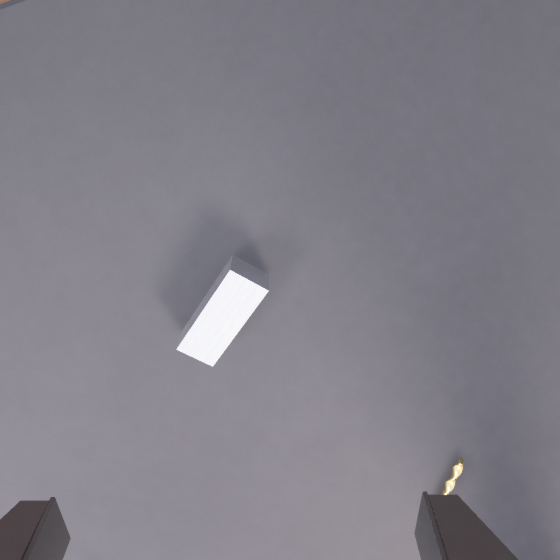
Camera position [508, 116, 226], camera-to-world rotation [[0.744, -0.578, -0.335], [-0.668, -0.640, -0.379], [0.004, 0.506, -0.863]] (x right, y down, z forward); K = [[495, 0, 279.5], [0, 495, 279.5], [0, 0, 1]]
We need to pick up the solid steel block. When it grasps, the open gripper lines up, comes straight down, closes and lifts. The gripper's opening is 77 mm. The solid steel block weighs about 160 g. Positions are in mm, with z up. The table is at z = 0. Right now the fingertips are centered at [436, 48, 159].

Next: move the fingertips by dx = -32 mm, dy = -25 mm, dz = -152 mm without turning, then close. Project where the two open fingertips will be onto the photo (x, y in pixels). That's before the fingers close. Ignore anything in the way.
[175, 298] and [323, 296]

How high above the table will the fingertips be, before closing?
7 mm

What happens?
It's held firmly, and lifts cleanly.

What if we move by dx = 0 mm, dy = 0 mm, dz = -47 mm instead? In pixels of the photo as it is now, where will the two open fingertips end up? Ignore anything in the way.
[122, 373] and [379, 369]

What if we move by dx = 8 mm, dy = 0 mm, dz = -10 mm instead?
[99, 462] and [434, 457]

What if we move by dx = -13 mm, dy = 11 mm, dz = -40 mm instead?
[55, 391] and [323, 387]

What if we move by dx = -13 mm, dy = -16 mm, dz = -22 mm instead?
[111, 492] and [390, 487]

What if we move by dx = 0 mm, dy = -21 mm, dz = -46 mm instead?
[173, 412] and [418, 408]

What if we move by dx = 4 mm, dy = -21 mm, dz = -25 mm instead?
[169, 463] and [449, 458]

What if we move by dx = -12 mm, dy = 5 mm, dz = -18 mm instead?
[45, 464] and [350, 459]
